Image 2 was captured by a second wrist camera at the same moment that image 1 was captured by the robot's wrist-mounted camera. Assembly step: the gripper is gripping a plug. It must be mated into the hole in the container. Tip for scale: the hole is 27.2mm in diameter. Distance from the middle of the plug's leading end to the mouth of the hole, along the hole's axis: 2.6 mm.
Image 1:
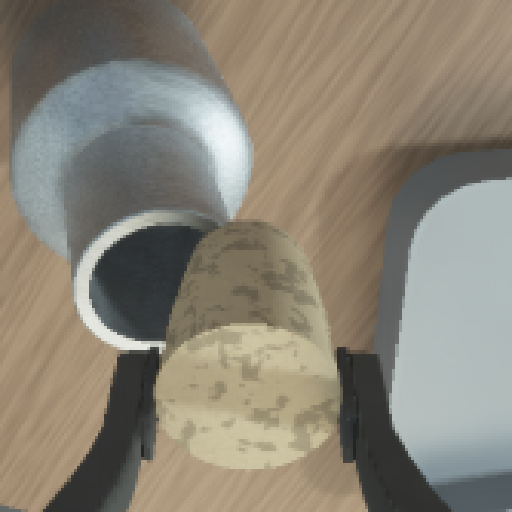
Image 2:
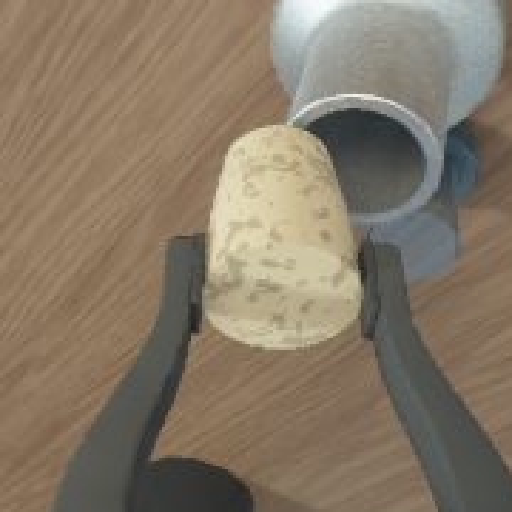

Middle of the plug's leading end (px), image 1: (248, 271)
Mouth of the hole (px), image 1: (161, 285)
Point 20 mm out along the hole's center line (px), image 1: (178, 353)
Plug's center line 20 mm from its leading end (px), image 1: (248, 337)
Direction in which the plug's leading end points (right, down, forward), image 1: [0.02, -0.43, 0.90]
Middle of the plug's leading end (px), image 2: (277, 168)
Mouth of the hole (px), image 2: (358, 164)
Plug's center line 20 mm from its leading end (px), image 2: (279, 236)
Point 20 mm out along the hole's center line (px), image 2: (344, 229)
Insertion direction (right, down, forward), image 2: [0.24, -0.66, 0.71]
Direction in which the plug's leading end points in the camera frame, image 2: [0.02, -0.70, 0.71]
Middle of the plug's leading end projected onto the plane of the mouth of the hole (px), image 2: (280, 160)
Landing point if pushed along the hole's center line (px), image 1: (245, 263)
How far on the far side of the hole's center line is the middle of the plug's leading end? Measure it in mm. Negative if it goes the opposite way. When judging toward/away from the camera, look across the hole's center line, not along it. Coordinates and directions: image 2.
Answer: 4.2
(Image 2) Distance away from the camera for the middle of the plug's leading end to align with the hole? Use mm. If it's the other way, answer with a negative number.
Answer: -4.2
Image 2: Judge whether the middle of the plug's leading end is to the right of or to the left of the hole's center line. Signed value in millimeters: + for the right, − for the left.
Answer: -15.8
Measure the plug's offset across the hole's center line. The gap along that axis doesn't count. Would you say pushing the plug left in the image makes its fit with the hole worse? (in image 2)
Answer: Yes
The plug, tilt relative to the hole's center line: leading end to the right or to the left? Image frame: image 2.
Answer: Left
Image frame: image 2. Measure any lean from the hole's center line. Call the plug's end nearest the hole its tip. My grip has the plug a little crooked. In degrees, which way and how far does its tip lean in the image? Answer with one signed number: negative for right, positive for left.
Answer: 13°
